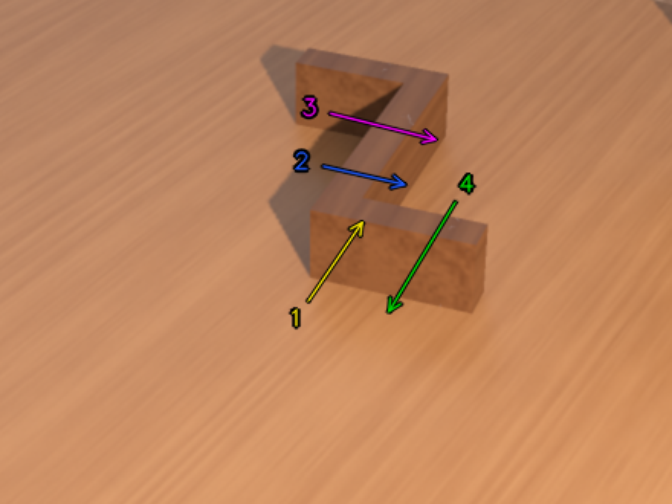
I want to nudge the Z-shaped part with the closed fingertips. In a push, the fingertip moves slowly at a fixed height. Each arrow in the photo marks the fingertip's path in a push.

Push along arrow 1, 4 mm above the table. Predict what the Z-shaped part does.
It slides along with almost no turn.

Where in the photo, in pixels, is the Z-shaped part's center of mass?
[383, 169]

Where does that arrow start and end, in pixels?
From [308, 301] to [362, 222]
